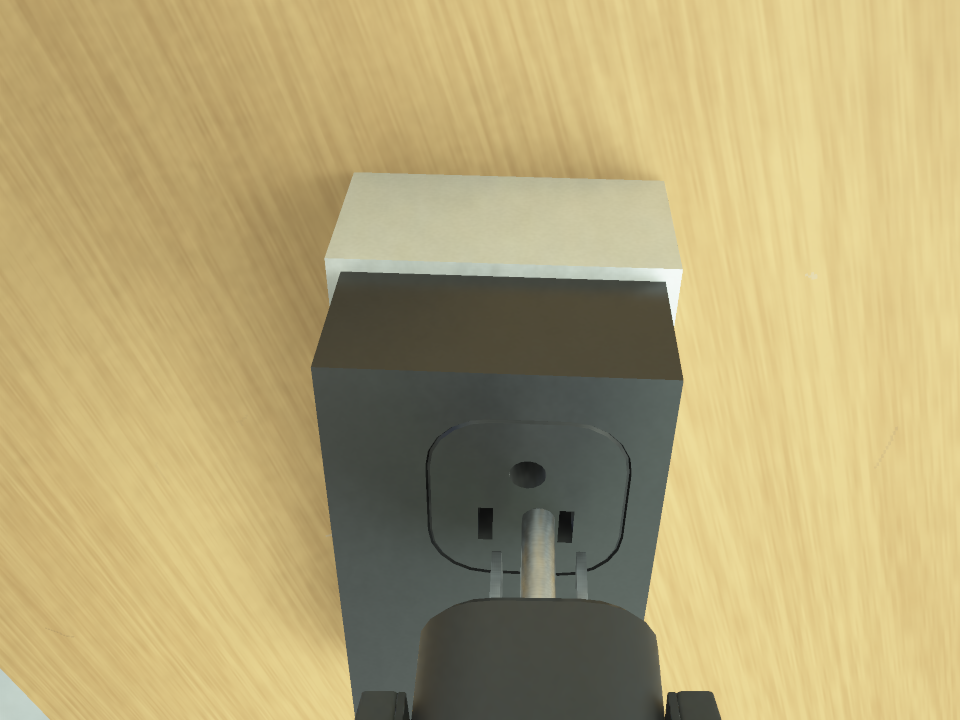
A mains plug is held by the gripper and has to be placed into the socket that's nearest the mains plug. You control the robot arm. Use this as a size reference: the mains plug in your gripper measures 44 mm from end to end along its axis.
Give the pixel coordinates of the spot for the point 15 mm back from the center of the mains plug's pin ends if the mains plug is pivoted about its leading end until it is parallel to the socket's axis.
[538, 623]
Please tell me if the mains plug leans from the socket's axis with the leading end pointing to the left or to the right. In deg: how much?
0°
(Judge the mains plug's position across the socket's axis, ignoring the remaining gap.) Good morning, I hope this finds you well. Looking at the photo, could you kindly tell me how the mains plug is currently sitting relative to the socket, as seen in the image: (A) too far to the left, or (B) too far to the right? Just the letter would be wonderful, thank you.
B
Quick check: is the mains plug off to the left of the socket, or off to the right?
It's off to the right.
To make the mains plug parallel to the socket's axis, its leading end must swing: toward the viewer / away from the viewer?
away
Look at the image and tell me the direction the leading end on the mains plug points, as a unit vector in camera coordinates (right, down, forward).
[0.05, -0.67, 0.75]
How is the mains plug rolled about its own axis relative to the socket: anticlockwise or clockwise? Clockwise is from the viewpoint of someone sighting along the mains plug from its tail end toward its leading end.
anticlockwise
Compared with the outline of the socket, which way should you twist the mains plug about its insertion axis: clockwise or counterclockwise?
Twist it clockwise.
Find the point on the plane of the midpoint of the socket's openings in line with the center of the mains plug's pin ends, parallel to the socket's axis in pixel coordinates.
[538, 507]
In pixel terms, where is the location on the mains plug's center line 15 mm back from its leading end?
[538, 628]
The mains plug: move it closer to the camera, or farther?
Closer
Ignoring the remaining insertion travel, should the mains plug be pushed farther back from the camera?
No.
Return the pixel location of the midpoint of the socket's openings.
[526, 502]
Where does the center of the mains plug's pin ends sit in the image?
[538, 541]
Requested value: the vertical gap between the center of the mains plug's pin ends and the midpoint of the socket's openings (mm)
7
